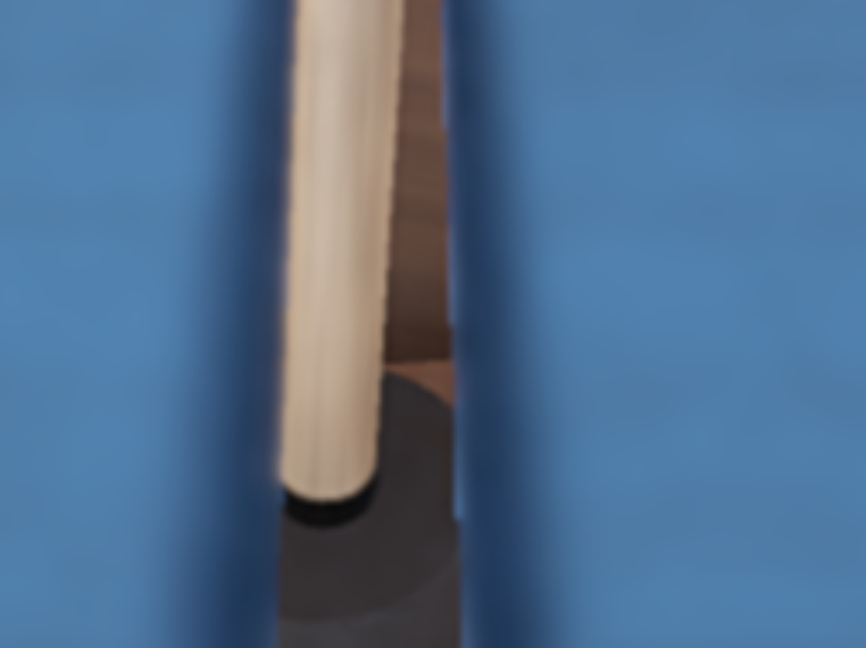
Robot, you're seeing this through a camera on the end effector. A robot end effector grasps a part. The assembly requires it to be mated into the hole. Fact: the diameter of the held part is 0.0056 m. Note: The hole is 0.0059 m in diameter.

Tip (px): [323, 456]
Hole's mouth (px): [327, 484]
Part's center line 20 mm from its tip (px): [338, 167]
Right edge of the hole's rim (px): [379, 476]
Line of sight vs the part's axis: 42 degrees
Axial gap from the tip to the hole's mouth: 2 mm
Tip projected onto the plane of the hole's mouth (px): [327, 484]

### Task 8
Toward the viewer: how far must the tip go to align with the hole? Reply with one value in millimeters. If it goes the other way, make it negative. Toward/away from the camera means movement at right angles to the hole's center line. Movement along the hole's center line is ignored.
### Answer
0

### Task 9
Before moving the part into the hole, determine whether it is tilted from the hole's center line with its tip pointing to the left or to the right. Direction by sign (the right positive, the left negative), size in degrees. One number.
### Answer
-7

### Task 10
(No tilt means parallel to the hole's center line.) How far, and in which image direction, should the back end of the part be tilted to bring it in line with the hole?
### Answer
7° to the left
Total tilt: 7 degrees
